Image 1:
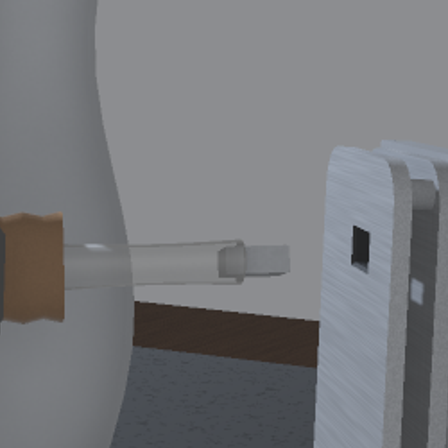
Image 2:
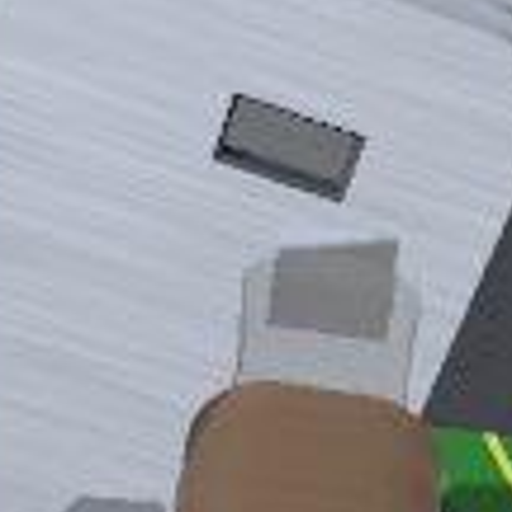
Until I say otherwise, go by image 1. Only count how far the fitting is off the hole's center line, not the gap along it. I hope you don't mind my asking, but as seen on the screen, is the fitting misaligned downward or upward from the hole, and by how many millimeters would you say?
Downward, 2.2 mm

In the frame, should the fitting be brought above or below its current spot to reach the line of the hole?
Above

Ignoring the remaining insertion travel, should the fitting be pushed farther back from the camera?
Yes.

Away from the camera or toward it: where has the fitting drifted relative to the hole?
Toward it

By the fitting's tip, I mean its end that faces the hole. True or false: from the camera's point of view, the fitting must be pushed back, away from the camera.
True

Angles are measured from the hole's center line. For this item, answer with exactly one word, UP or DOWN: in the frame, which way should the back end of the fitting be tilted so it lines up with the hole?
UP

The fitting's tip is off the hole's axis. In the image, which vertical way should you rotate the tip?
Down
